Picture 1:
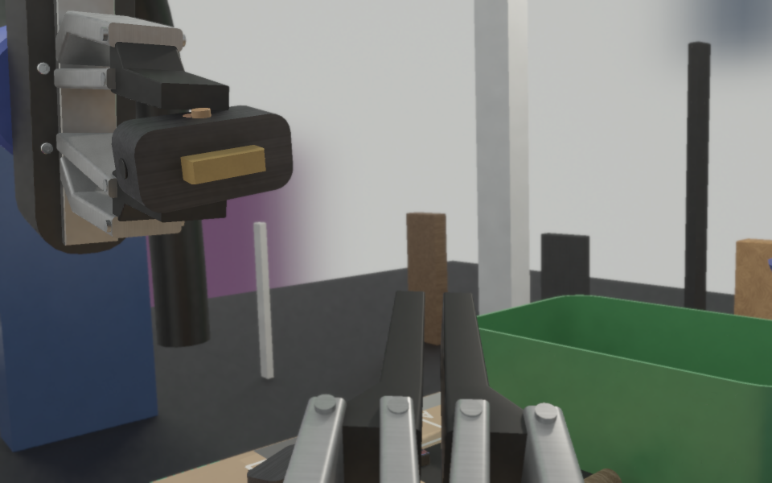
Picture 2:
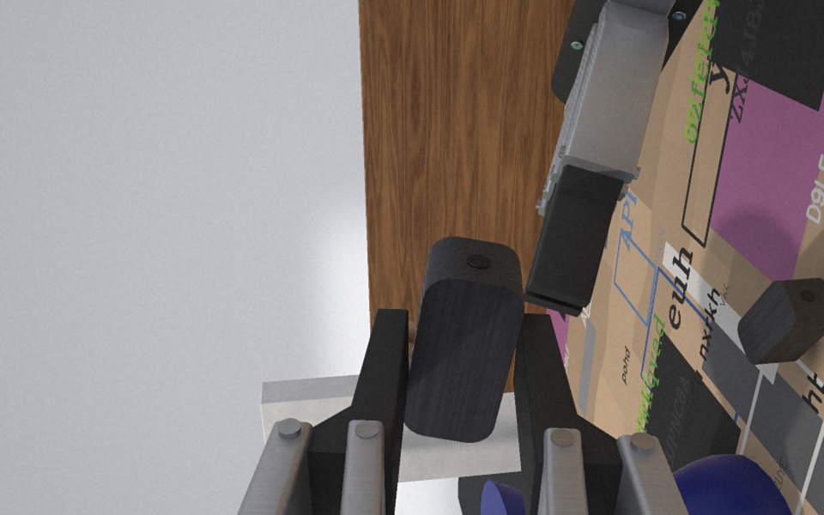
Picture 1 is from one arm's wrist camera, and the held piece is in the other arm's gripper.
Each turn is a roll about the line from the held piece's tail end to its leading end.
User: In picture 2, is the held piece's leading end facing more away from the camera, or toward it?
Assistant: away
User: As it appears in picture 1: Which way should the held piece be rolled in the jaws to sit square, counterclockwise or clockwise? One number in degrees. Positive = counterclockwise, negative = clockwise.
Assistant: -8
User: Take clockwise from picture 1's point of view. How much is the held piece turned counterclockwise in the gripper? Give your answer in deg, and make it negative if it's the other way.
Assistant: 8
